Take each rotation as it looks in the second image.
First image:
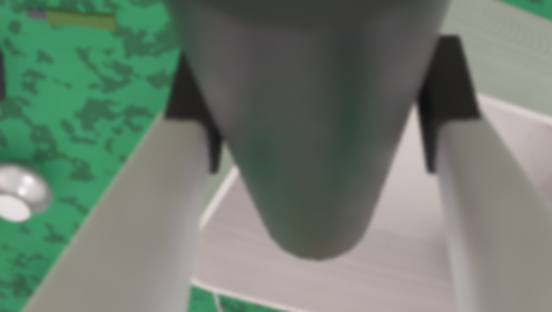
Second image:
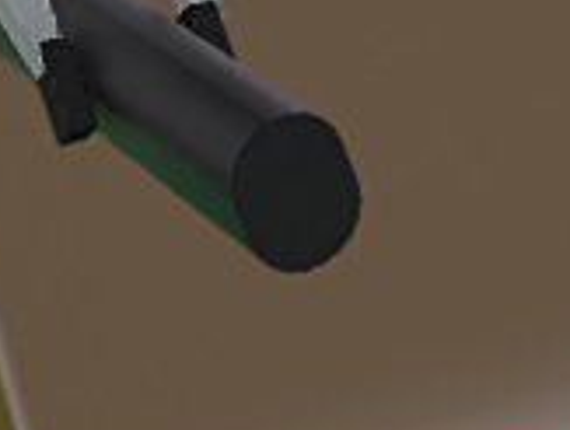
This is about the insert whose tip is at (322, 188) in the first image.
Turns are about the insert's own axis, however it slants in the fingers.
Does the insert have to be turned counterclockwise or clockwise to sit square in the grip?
Clockwise

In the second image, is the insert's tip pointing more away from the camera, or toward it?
Toward
